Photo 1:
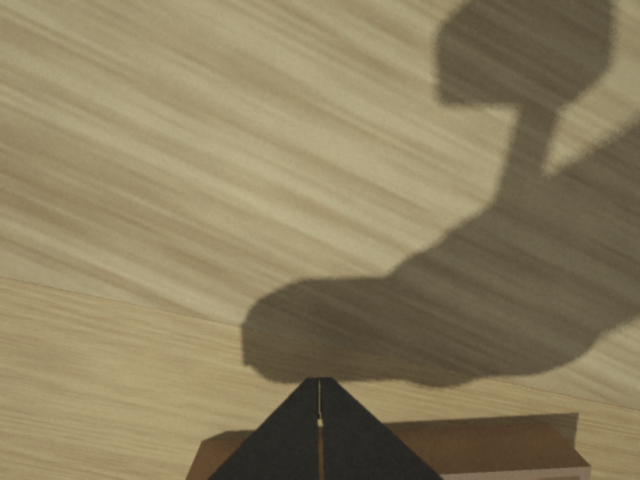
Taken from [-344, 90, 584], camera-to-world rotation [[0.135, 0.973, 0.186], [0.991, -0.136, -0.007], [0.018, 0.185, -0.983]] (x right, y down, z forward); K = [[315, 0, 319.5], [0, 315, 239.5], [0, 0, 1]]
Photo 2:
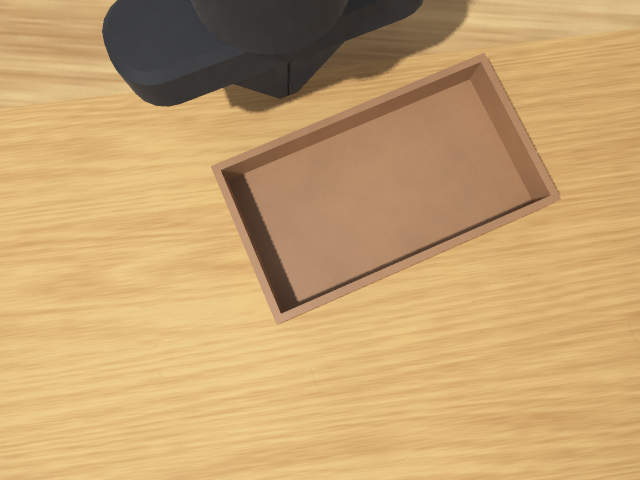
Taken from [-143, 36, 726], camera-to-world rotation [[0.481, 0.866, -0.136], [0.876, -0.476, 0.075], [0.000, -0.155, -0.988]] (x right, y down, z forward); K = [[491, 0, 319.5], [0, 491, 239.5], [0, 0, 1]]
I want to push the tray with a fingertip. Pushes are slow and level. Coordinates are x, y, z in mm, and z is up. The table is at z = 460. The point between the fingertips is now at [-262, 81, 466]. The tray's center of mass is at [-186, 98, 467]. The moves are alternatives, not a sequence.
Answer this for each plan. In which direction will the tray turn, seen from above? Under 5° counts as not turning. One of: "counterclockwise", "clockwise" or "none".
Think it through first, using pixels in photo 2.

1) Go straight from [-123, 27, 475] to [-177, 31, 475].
Center of mass: [381, 190]
Path: [321, 362] to [279, 263]
Looking along the push, its line passes 66 mm left of the center of mass.
Pushing on the left turns it clockwise.
Answer: clockwise

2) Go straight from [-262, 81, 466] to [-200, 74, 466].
Center of mass: [381, 190]
Path: [286, 90] to [328, 190]
Looking along the push, its line passes 26 mm right of the center of mass.
Pushing on the right turns it counterclockwise.
Answer: counterclockwise

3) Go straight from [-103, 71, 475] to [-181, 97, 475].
Center of mass: [381, 190]
Path: [419, 355] to [387, 196]
Looking along the push, its line passes 1 mm right of the center of mass.
That leaves almost no lever to turn it.
Answer: none

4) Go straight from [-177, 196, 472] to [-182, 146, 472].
Center of mass: [381, 190]
Path: [546, 118] to [463, 153]
The line of the push goes through the center of mass.
That leaves almost no lever to turn it.
Answer: none

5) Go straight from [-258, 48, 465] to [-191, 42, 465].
Center of mass: [381, 190]
Path: [238, 125] to [285, 233]
Looking along the push, its line passes 57 mm right of the center of mass.
Pushing on the right turns it counterclockwise.
Answer: counterclockwise
